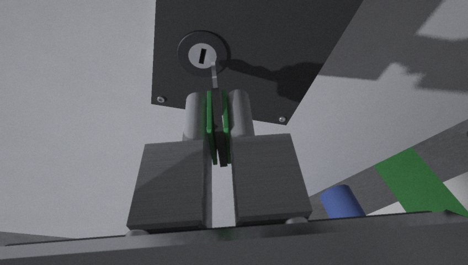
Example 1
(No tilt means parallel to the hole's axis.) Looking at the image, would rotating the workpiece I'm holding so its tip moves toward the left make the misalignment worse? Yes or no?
Yes
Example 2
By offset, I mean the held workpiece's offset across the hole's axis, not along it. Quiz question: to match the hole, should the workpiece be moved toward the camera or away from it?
Toward it
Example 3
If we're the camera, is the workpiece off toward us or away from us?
away from us
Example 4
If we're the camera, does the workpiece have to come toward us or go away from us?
toward us
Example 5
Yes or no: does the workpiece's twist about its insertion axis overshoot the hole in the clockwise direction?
No
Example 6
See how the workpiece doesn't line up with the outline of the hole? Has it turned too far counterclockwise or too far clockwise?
counterclockwise
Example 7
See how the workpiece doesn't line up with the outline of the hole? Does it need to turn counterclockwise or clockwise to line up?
clockwise
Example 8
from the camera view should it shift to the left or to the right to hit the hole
to the left
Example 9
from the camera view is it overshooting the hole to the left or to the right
to the right
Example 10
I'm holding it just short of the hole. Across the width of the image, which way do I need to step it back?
To the left.
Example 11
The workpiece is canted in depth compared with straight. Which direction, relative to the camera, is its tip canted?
Toward the camera
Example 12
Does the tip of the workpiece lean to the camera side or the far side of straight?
It leans to the camera side, by 8°.
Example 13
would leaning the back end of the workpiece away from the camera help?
no
